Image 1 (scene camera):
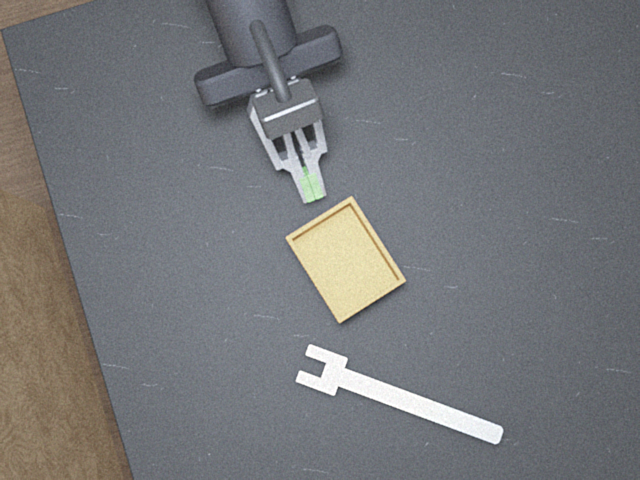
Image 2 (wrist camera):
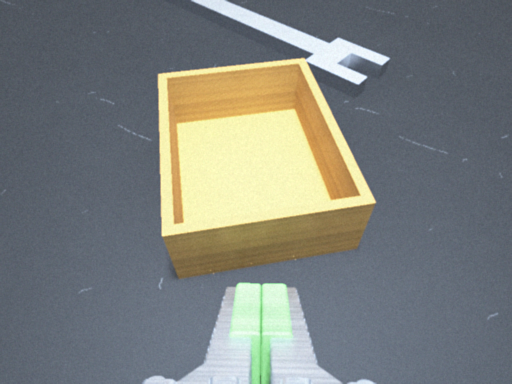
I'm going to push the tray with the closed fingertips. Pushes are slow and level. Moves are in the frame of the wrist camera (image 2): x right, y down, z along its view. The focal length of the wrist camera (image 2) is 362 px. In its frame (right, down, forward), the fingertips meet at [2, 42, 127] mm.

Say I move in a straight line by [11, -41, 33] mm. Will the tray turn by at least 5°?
Yes.
